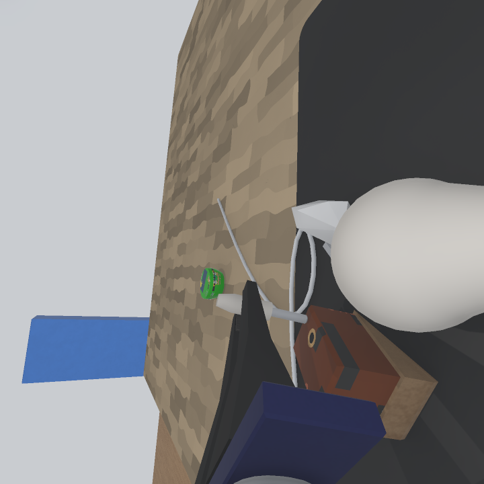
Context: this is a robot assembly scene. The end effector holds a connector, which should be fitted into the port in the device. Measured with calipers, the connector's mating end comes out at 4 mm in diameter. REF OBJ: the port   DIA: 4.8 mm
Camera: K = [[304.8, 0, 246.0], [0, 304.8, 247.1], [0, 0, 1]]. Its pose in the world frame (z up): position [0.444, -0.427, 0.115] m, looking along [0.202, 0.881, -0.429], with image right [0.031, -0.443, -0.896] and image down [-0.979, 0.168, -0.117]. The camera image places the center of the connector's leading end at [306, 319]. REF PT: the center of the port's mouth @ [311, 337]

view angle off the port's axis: 67°
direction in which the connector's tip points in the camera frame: [0.96, 0.24, 0.15]
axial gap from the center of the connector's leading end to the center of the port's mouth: 0.9 mm
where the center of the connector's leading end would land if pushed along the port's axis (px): [308, 319]
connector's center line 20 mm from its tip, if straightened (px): [265, 311]

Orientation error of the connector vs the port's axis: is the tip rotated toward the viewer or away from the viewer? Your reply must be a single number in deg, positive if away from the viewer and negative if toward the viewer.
0

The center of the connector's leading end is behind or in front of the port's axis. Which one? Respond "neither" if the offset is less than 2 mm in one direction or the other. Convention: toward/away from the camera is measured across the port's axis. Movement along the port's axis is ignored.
behind

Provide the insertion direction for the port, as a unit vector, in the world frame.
[-0.17, -0.26, -0.95]

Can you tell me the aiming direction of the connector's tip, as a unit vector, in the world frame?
[-0.18, -0.26, -0.95]

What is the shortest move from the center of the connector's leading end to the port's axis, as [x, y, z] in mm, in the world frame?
[-7.5, -6.1, 2.9]

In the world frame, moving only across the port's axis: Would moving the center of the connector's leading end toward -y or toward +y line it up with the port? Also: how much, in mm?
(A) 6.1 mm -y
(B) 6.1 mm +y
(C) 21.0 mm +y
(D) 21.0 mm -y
A
